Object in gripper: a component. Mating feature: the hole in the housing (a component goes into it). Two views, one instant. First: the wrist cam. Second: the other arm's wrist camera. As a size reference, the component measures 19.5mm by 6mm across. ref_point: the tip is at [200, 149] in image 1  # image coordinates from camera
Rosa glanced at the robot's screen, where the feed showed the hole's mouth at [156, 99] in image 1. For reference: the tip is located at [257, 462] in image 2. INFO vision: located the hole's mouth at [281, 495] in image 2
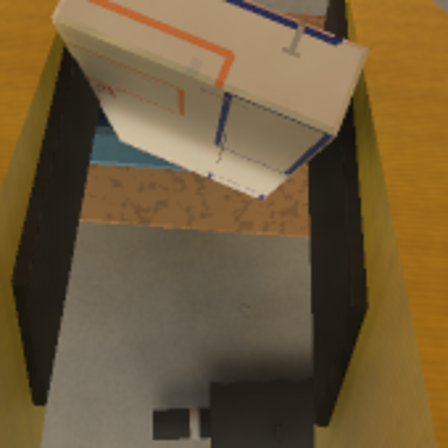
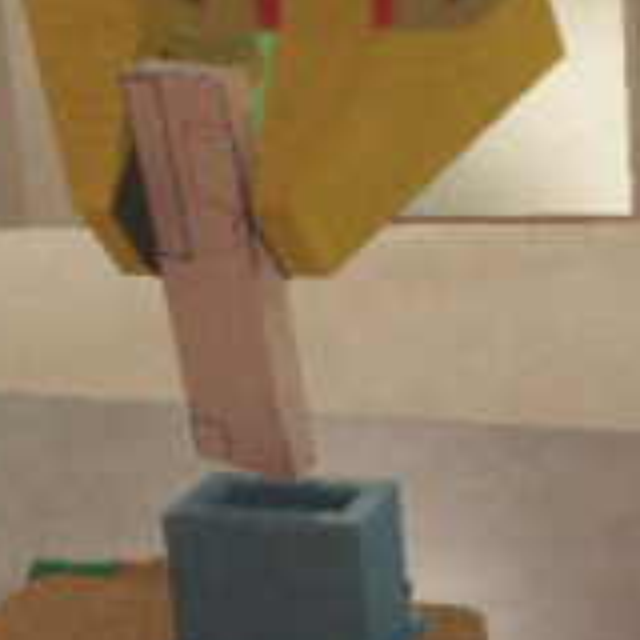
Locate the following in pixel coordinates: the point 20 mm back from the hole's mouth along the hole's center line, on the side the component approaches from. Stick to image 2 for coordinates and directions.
[269, 370]
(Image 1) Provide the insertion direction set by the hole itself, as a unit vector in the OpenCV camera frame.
[-0.01, 0.06, 1.00]
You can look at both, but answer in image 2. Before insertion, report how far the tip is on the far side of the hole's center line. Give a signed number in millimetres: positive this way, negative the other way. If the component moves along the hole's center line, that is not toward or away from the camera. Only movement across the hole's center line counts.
+8
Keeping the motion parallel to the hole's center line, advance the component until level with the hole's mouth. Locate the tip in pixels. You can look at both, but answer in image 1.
[200, 147]
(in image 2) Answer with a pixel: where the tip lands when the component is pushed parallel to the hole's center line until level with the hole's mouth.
[259, 480]
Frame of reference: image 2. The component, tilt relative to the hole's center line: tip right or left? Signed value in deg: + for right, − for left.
+5
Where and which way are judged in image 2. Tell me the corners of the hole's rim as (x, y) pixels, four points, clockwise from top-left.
[204, 502], [227, 482], [358, 489], [338, 510]
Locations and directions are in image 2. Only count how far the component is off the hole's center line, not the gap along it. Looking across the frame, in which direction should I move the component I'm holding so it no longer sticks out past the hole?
To the right.
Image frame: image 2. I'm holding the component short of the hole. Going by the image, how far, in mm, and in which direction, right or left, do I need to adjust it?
3 mm, right
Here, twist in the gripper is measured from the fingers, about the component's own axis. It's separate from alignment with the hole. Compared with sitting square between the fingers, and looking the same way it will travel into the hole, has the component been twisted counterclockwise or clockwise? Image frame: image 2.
clockwise
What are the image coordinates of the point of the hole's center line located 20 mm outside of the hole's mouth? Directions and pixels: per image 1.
[147, 102]
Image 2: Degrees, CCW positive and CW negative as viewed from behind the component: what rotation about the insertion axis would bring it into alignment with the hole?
18°
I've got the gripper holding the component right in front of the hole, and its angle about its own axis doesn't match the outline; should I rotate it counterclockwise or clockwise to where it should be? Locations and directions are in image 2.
Rotate it 18° counterclockwise.
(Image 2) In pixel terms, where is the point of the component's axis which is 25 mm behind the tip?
[229, 318]
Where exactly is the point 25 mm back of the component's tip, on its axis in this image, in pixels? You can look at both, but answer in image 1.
[202, 121]
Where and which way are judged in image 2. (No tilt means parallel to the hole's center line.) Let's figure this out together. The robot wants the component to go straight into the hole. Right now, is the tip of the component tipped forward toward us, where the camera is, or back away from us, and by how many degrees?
Back away from us, 10 degrees.
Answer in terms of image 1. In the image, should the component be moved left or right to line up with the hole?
Left
